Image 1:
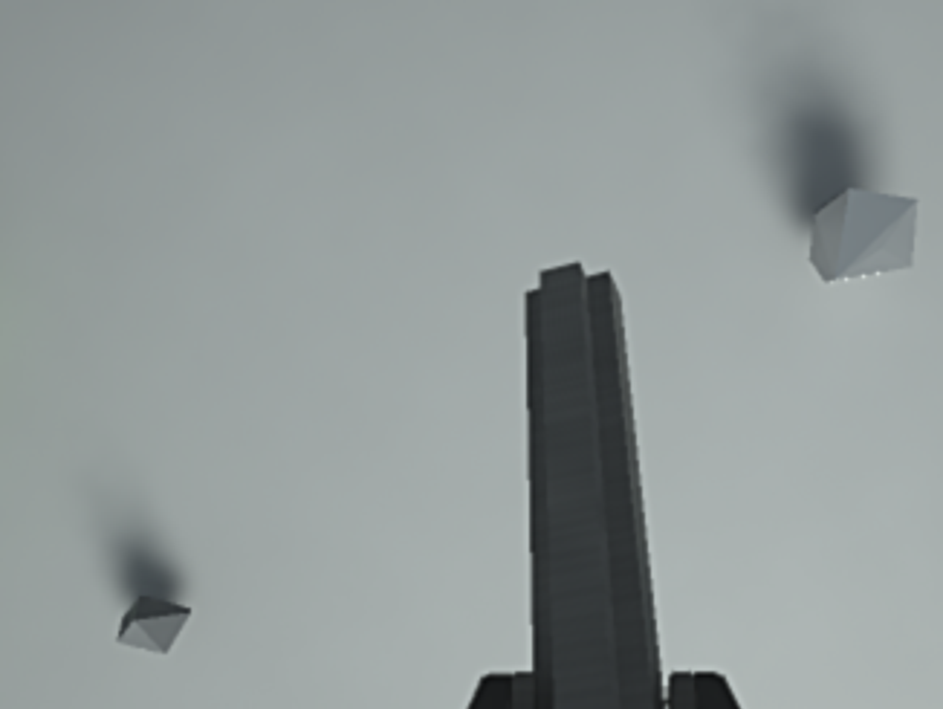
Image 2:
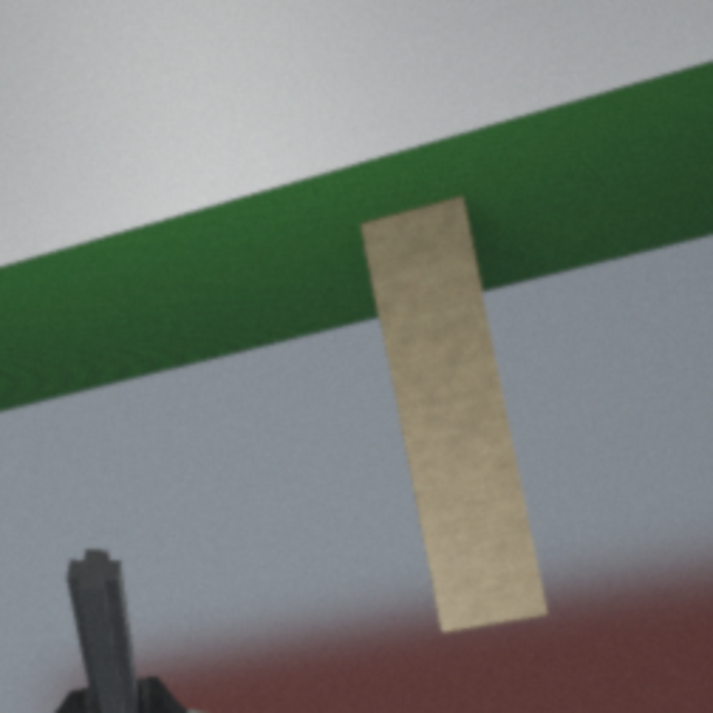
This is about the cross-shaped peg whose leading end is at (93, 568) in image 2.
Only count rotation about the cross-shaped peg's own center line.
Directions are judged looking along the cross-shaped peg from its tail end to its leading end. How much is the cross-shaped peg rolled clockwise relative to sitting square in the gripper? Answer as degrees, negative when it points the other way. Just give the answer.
-16
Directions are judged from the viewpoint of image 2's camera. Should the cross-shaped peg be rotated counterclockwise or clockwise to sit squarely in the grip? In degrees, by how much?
16 degrees counterclockwise
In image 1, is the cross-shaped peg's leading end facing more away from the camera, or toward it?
Away
